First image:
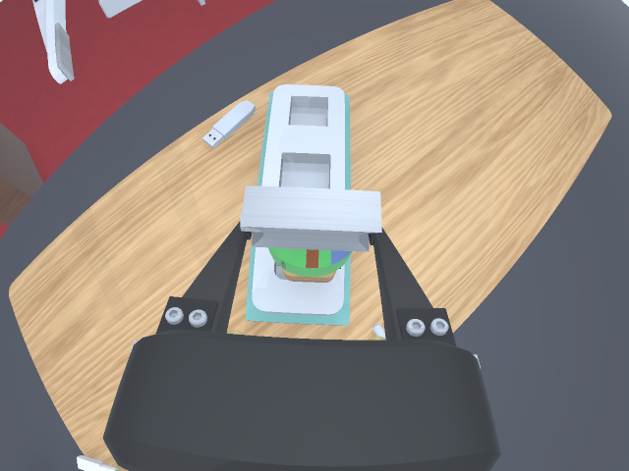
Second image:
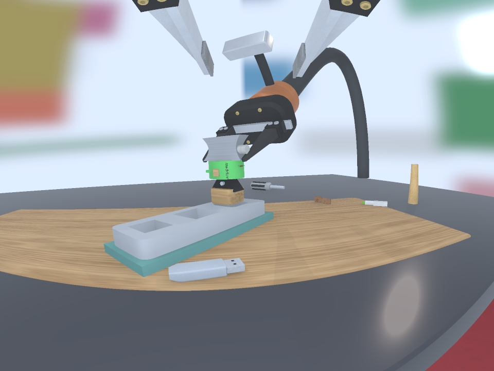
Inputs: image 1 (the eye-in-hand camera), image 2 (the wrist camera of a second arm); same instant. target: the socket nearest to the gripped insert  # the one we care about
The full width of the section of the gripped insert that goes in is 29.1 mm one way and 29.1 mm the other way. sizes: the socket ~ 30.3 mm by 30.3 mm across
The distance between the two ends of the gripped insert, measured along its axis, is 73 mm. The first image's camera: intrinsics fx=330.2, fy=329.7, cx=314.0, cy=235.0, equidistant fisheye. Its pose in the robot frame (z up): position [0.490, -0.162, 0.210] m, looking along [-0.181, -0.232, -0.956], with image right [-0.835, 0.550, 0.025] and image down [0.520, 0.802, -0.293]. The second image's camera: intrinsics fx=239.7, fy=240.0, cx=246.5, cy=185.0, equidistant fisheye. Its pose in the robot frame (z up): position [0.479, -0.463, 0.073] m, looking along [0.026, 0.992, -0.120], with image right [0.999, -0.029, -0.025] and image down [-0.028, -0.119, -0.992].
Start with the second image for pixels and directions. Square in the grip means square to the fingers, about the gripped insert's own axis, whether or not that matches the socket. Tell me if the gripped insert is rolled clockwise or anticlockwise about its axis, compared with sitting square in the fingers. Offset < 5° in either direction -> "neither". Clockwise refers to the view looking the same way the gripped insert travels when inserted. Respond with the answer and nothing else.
neither

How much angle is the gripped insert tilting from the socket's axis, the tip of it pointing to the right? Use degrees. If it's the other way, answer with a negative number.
1

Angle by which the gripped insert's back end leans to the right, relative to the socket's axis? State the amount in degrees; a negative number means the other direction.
-1

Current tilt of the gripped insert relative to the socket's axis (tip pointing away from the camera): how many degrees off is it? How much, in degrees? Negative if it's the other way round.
1

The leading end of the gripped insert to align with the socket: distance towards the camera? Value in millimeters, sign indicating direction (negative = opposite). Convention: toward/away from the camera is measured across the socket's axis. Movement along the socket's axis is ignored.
4.8

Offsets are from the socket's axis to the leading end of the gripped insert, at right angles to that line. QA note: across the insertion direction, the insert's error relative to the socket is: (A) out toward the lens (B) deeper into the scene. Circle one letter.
B
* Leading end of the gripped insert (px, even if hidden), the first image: [309, 258]
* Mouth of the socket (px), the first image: [300, 254]
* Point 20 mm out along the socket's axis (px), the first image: [300, 245]
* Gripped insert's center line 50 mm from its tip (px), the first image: [311, 228]
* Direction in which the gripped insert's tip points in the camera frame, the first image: [-0.03, 0.32, 0.95]
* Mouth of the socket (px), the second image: [230, 203]
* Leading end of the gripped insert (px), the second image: [227, 201]
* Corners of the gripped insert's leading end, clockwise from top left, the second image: [210, 203], [226, 198], [245, 200], [230, 205]
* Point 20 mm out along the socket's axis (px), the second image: [230, 185]
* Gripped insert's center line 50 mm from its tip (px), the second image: [225, 157]
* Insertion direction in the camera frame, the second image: [0.02, 0.99, 0.12]
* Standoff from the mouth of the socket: 1.2 mm
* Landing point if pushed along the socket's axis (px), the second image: [228, 202]
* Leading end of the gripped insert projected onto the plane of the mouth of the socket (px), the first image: [309, 258]
